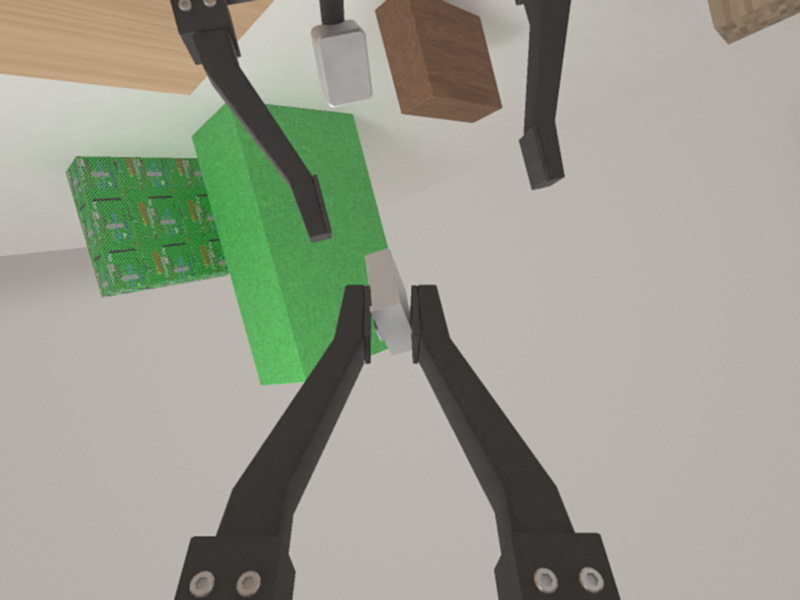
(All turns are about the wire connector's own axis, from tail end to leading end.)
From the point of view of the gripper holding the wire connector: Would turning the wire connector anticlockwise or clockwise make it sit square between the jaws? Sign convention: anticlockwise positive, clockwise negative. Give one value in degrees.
-17
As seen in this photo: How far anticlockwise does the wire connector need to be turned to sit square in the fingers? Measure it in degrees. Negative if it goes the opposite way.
-17
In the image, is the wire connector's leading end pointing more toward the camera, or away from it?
away
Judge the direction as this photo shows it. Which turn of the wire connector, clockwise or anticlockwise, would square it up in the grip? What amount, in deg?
clockwise, 17°
